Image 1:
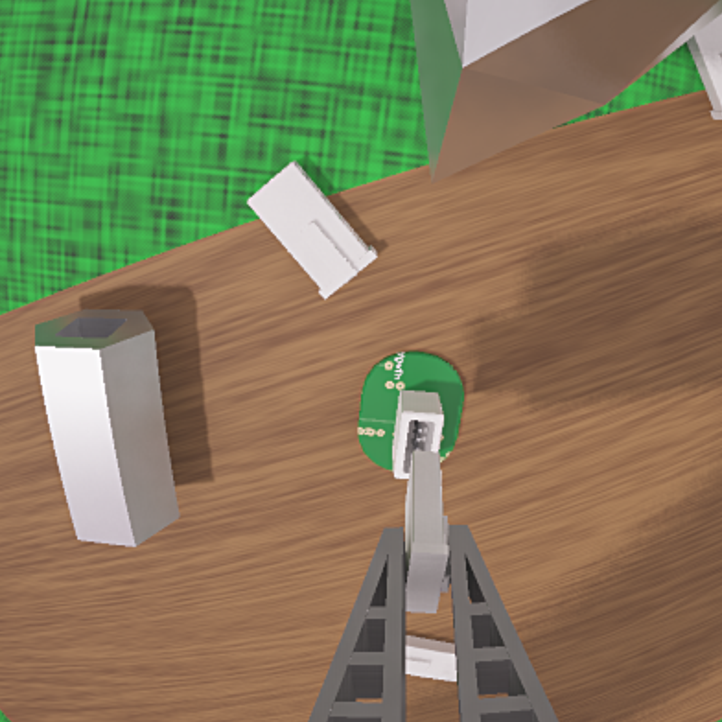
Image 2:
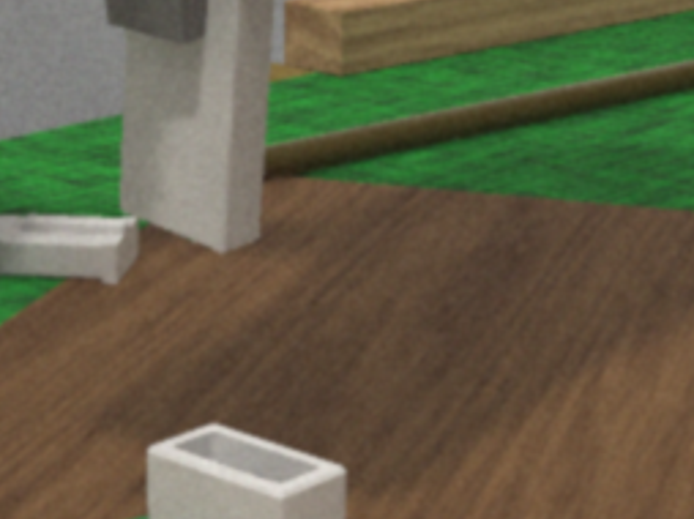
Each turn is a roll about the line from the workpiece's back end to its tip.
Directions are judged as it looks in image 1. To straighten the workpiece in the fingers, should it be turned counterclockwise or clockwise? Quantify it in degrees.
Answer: counterclockwise, 9.2°
